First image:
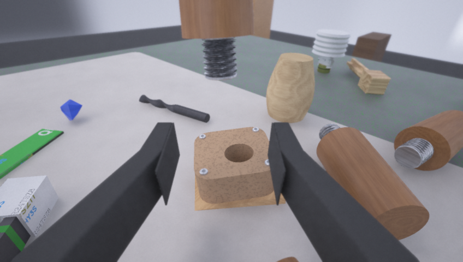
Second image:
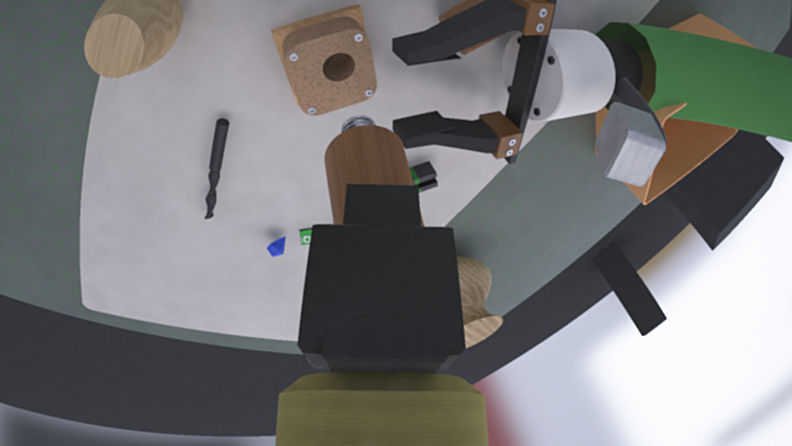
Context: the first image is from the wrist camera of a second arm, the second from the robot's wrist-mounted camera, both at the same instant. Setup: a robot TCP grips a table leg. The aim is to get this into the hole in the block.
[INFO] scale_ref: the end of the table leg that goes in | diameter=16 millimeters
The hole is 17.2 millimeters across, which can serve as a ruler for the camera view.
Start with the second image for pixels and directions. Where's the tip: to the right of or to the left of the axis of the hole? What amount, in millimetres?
Left, 3 mm
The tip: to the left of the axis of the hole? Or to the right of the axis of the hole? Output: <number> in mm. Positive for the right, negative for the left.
-3
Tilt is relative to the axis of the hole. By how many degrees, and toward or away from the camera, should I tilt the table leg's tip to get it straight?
3 degrees, toward the camera.
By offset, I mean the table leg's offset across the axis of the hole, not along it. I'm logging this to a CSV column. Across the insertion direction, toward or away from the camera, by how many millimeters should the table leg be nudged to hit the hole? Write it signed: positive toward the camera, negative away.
5
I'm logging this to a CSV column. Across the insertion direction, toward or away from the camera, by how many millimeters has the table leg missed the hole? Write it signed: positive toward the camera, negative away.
-5
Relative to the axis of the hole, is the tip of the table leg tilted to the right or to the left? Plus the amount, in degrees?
Right, 7 degrees
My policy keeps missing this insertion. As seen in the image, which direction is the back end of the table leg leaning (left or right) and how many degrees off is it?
Left, 7 degrees
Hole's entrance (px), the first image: (238, 152)
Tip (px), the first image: (221, 76)
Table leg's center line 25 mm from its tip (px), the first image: (217, 18)
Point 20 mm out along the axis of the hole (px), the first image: (236, 123)
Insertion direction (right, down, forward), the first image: [0.07, 0.83, 0.55]
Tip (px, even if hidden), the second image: (359, 129)
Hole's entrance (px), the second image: (338, 67)
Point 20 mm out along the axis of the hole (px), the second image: (347, 86)
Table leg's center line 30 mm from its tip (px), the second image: (369, 178)
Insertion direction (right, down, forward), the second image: [-0.31, -0.79, 0.53]
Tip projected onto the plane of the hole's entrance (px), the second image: (337, 77)
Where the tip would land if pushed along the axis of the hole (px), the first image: (228, 151)
